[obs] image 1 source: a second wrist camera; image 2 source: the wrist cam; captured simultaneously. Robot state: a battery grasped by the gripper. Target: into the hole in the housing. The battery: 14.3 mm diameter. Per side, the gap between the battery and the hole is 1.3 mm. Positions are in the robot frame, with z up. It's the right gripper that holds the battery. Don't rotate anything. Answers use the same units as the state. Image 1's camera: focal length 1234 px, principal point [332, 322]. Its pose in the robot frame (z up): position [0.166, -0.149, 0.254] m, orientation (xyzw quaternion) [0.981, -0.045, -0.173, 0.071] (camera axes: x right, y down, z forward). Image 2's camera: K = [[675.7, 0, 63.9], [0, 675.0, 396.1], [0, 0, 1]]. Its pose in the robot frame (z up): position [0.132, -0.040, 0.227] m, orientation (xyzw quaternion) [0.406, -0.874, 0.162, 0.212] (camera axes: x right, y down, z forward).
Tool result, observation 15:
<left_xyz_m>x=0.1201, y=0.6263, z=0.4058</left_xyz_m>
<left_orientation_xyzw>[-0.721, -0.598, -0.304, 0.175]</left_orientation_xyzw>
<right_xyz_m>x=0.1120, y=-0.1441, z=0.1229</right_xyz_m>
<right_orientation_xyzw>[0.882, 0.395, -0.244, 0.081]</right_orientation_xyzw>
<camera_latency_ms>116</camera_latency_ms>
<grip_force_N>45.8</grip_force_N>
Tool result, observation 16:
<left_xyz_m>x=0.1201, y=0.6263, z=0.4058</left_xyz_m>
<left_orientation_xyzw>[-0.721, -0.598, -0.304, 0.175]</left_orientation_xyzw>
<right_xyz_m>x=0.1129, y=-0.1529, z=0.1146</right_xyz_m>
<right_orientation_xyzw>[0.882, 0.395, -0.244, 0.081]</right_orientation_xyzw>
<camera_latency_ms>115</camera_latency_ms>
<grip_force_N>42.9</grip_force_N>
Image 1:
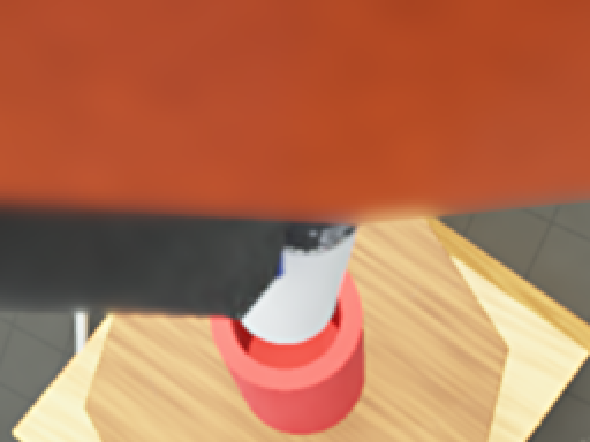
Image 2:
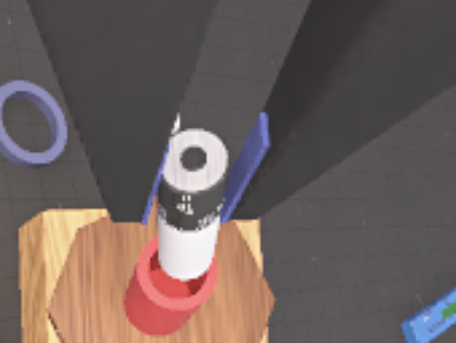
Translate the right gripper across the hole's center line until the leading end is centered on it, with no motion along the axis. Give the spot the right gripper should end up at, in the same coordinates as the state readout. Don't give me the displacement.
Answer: x=0.1122, y=-0.1524, z=0.1146
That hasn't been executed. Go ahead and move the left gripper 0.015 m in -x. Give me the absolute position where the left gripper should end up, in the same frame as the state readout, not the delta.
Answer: x=0.1051, y=0.6263, z=0.4058
